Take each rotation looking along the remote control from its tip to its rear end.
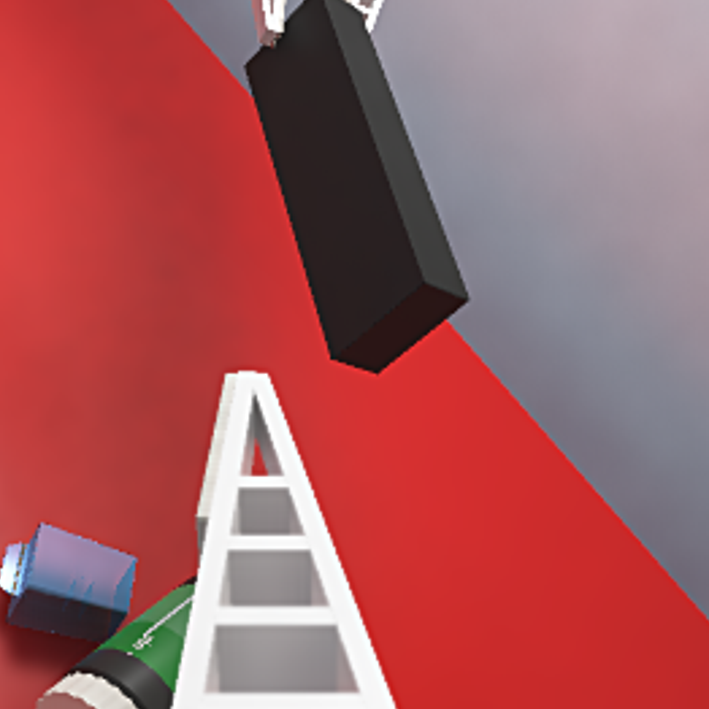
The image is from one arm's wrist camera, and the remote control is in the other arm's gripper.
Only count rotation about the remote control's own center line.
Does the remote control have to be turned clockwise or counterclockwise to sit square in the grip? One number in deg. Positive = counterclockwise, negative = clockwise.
+15.1
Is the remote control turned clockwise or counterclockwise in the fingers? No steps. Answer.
Clockwise
